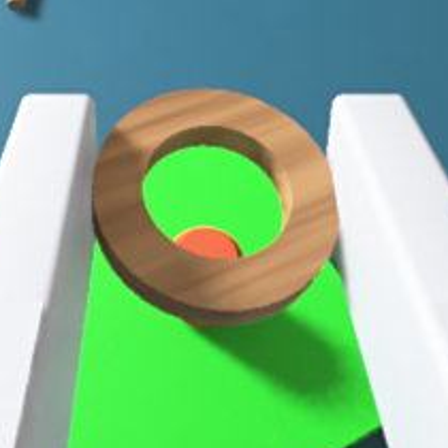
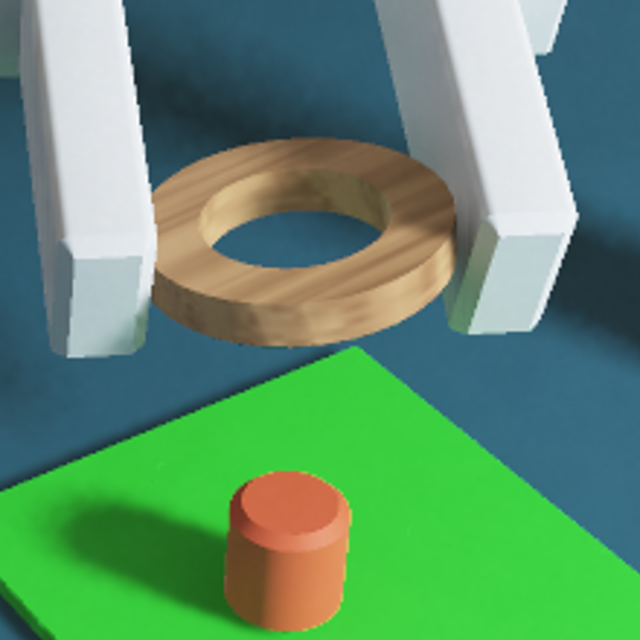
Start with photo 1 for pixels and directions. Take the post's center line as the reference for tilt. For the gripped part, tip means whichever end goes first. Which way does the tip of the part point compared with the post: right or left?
Left
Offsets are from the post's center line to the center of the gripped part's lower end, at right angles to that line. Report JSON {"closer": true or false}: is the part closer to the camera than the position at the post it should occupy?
{"closer": true}
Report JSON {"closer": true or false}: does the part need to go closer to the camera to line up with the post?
{"closer": false}
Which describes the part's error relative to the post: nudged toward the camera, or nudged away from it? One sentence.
It's nudged toward the camera.
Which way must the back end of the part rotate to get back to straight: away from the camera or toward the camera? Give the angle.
Away from the camera, 3.0°
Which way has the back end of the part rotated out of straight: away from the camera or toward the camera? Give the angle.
Toward the camera, 3.0°
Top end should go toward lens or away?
away
